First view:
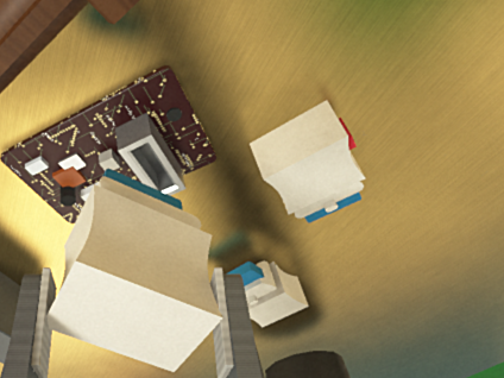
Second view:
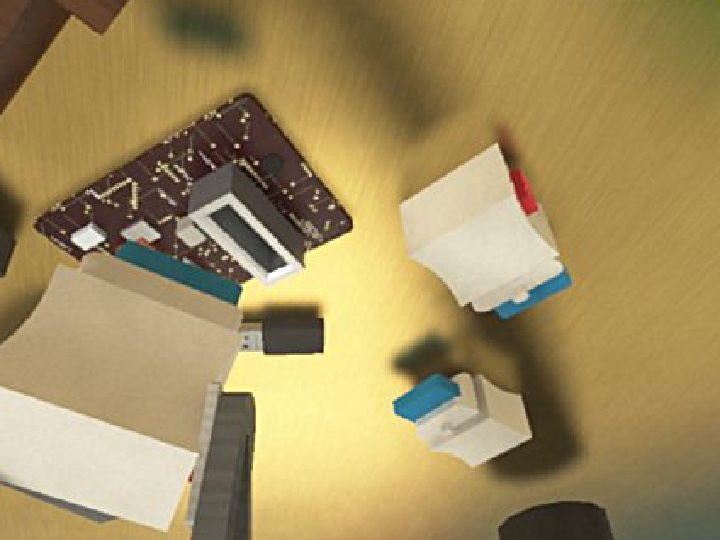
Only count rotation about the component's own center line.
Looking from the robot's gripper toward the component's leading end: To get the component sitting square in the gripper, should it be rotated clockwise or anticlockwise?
Anticlockwise
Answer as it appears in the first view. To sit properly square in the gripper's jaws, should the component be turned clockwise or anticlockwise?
Anticlockwise
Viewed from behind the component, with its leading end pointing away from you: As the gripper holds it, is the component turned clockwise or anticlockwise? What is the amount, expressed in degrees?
25° clockwise
